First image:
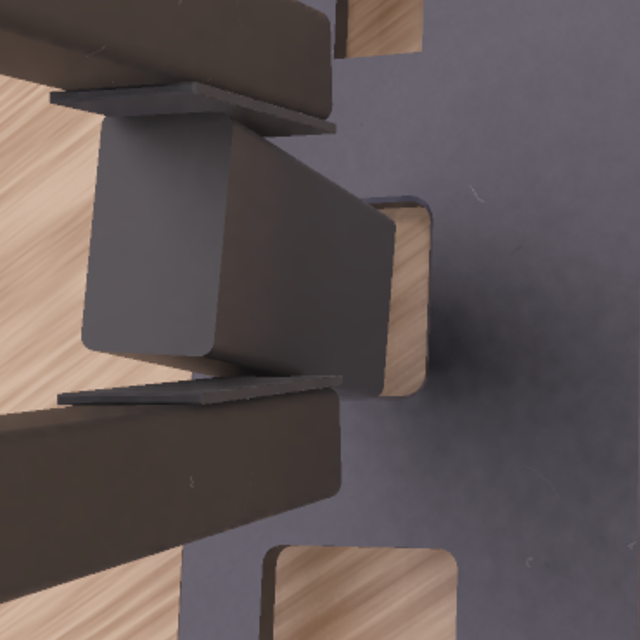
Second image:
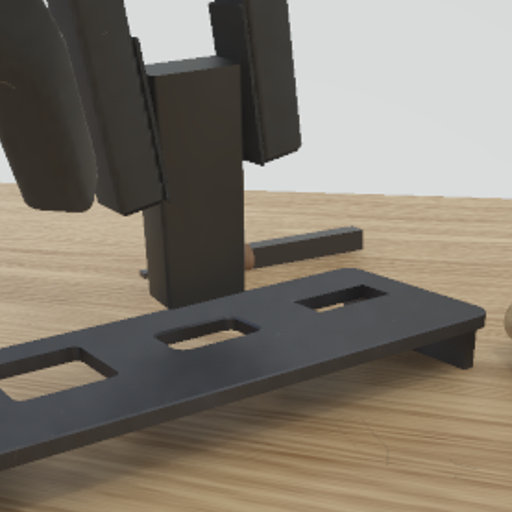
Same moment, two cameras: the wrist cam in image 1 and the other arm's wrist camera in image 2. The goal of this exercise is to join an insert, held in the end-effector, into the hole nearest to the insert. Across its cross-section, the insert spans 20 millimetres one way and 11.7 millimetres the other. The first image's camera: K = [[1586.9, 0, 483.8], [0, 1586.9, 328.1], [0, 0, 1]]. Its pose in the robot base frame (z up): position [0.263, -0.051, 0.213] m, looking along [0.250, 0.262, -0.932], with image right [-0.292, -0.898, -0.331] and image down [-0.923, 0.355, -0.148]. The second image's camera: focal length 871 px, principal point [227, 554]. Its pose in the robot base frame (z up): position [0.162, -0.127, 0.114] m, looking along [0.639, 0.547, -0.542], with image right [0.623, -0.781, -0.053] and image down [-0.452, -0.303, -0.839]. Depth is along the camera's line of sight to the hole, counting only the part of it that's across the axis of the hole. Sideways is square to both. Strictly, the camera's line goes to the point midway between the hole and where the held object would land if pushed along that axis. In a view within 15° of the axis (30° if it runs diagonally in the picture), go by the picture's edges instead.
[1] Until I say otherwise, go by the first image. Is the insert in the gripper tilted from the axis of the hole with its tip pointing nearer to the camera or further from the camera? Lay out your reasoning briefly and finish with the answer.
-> If it were straight, the insert would be seen about 26° from end-on
It's seen about 20° from end-on
Its back end leans 26 - 20 = 6° nearer to the camera, so its tip points further from the camera
=> Further
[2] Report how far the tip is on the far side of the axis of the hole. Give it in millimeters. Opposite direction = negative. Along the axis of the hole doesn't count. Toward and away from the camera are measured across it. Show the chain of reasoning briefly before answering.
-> The first image: tip at [338, 305], hole at [368, 297]
The second image: tip at [197, 292], hole at [207, 331]
Let g be the gap along the axis, d the offset away from the first image's camera, and s the offset downward in the first image
s ≈ 2.0 mm
In the first image it looks 2.6 mm out along the axis: 0.43 g + 0.9 d - 0.01 s = 2.6
In the second image it looks 9.1 mm out along the axis: 0.95 g + 0.31 d - 0.04 s = 9.1
Solving: g = 10.3 mm, d = -2.0 mm
=> -2.0
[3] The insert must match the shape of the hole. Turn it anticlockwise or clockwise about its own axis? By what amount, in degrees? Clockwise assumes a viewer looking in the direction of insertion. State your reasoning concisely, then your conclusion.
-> Across its tip, its midline runs from [331, 395] to [346, 215]
Matched to the hole, that would run from [336, 396] to [341, 215]
So it's rolled about 3° clockwise
=> Anticlockwise, 3 degrees
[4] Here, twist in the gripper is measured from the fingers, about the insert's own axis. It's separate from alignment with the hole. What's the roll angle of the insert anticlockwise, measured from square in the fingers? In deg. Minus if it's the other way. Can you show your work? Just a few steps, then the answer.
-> Across its tip, its midline runs from [331, 395] to [346, 215]
Square in the fingers, that would run from [337, 396] to [340, 215]
So it's rolled about 4° clockwise
=> -4
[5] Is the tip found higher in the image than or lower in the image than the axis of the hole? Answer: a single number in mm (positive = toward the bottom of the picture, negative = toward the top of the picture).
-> 2.0
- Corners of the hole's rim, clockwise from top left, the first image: [315, 205], [429, 199], [422, 394], [307, 396]
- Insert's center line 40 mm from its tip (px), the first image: [190, 245]
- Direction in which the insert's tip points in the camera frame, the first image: [0.23, 0.11, 0.97]
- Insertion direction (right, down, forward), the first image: [0.33, 0.15, 0.93]
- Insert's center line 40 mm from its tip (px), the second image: [187, 102]
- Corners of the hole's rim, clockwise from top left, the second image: [151, 334], [231, 314], [263, 329], [180, 350]
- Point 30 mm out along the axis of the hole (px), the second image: [198, 199]
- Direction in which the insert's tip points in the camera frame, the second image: [0.03, 0.78, 0.63]
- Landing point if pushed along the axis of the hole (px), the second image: [200, 335]
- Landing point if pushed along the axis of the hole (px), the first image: [375, 319]
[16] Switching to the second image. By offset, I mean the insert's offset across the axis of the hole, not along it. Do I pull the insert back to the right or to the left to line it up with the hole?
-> right
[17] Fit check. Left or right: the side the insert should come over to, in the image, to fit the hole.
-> Right
